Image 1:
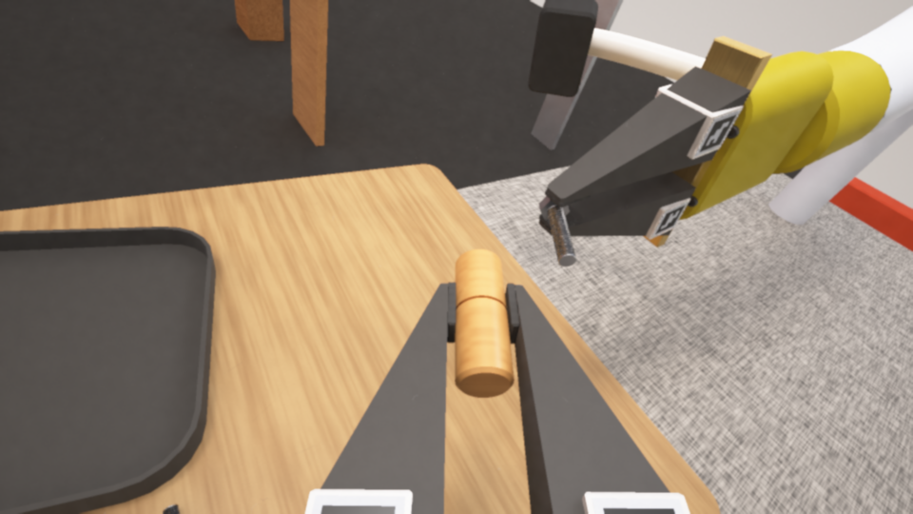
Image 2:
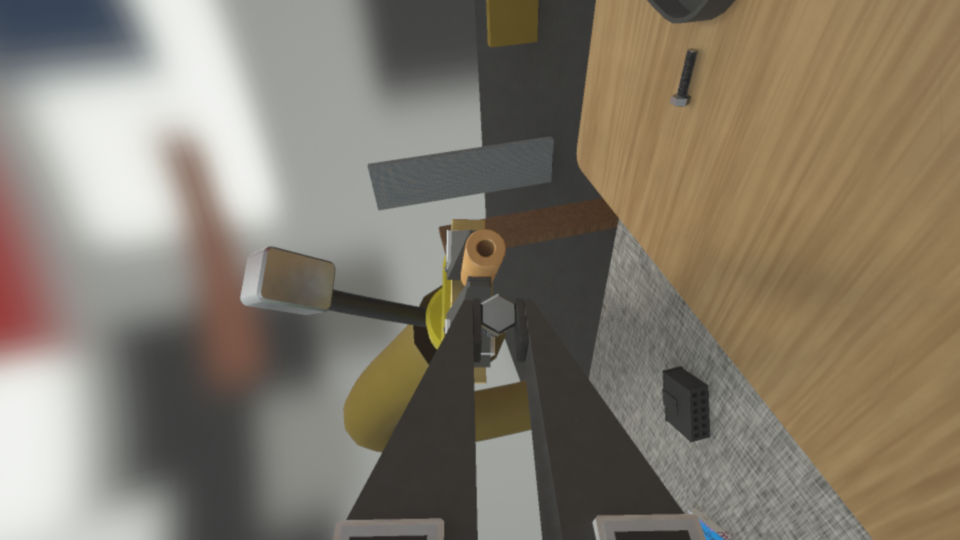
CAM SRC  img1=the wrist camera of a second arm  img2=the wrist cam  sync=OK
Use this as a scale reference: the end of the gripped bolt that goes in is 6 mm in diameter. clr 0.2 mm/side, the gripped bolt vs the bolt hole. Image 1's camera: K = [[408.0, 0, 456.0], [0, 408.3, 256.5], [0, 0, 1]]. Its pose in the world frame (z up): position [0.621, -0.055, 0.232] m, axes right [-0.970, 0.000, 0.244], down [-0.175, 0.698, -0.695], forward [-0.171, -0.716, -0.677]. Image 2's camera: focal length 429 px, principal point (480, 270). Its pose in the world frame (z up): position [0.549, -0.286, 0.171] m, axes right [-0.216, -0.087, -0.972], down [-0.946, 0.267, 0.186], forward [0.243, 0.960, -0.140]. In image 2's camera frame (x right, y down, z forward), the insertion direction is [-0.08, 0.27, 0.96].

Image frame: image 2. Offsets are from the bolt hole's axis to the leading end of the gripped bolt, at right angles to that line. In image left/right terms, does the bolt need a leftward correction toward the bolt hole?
Yes
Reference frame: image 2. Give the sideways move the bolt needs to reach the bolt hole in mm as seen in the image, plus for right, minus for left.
-1 mm
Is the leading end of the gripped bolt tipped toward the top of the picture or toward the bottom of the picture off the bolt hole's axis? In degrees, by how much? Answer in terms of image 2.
0 degrees
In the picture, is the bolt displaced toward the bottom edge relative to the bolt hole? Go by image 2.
Yes
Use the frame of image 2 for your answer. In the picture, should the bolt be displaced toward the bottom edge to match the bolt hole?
No
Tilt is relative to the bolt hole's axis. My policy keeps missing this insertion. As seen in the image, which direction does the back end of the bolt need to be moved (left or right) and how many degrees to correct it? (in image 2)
Right, 2 degrees
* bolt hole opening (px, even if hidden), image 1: (478, 265)
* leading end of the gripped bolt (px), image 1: (567, 261)
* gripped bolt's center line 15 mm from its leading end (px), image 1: (559, 229)
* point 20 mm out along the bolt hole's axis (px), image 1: (476, 223)
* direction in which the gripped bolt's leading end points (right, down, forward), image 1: [0.00, 0.73, -0.68]
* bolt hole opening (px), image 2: (485, 247)
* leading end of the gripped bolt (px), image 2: (491, 328)
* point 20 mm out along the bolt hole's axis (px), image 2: (492, 227)
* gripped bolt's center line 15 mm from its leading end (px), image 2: (494, 321)
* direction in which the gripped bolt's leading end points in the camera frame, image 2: [-0.04, 0.27, 0.96]
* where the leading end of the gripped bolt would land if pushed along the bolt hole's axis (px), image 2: (489, 329)
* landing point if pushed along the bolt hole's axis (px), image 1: (569, 269)
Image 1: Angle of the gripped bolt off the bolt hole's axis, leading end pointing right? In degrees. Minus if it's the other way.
-1
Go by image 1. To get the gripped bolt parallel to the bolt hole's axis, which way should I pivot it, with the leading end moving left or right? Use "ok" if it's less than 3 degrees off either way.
ok
